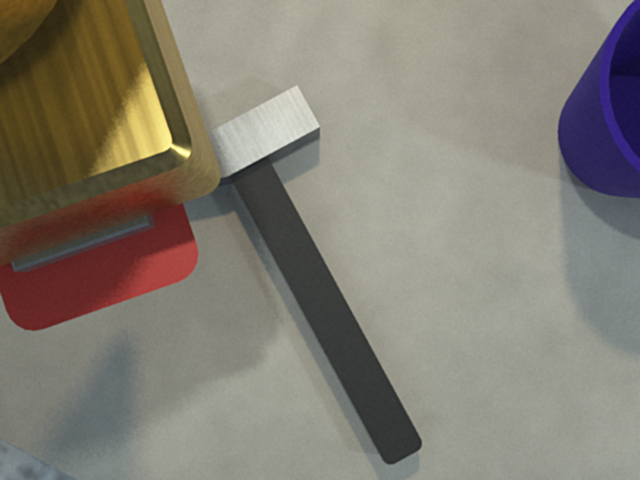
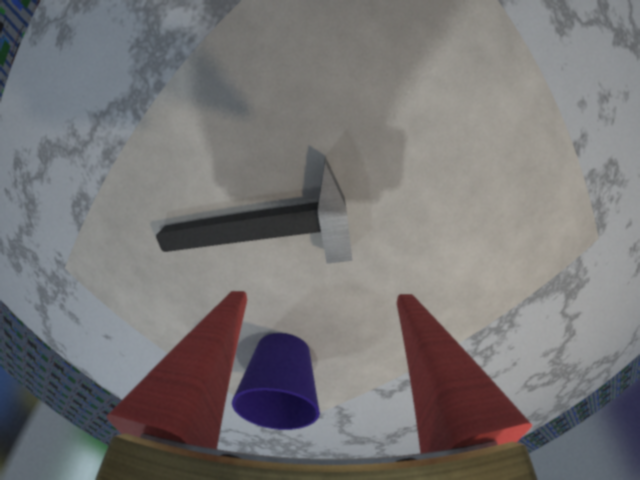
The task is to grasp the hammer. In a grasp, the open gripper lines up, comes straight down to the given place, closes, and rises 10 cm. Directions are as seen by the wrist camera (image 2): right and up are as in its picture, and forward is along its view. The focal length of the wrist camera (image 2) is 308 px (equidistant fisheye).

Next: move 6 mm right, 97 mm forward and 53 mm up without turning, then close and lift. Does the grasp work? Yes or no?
No
